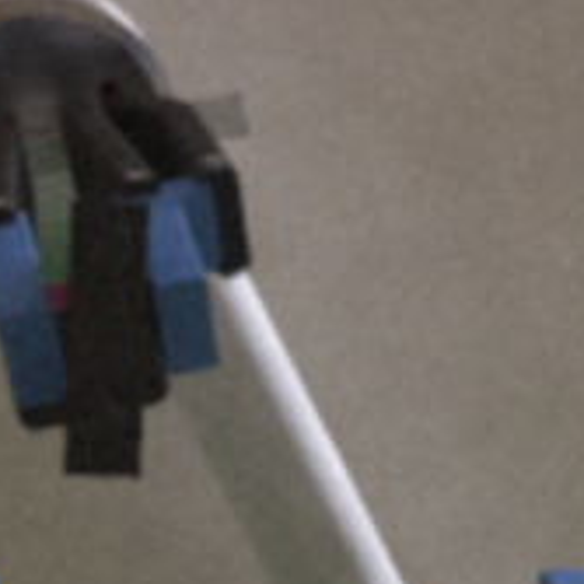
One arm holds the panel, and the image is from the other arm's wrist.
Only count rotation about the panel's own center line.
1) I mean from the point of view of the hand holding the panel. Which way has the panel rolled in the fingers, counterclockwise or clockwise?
counterclockwise
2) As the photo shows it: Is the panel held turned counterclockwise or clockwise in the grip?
clockwise
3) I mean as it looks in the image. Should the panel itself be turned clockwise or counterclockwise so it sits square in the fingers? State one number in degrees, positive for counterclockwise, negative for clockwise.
14
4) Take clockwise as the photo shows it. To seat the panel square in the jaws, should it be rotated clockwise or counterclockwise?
counterclockwise
